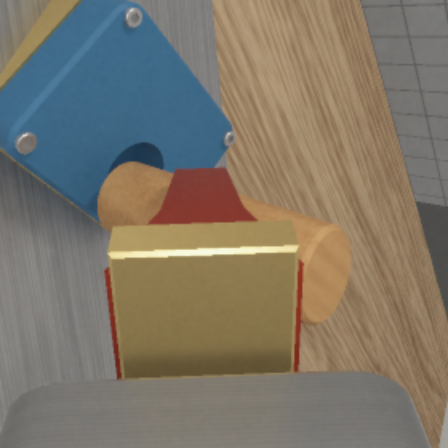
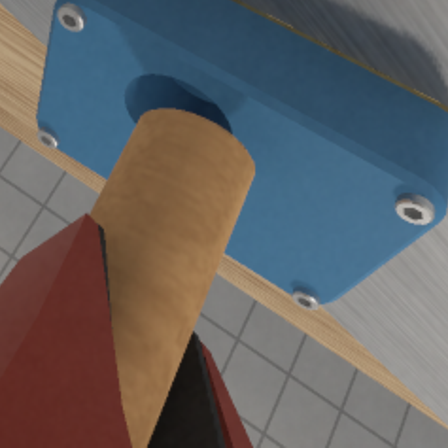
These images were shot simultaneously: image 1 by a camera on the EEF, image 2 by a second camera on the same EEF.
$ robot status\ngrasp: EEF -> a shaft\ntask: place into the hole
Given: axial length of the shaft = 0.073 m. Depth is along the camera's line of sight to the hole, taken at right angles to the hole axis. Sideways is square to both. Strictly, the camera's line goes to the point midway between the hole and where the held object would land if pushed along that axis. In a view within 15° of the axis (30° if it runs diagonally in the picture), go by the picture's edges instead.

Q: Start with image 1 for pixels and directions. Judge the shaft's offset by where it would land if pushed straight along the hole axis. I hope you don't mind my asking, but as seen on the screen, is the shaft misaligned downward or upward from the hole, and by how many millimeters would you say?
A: Downward, 7.3 mm

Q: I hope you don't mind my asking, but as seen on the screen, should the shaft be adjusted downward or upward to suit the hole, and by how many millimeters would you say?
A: Upward, 7.3 mm

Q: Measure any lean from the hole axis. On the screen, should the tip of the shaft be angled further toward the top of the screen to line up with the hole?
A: Yes

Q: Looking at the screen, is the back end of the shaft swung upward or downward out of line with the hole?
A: upward

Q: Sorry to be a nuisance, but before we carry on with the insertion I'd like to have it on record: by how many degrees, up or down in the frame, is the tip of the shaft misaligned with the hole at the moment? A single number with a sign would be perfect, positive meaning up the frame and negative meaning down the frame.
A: -9°

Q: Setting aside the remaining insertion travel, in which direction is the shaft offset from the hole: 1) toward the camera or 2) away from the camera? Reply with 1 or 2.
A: 1

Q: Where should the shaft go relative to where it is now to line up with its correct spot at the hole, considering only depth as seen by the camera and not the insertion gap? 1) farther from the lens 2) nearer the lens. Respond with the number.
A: 1
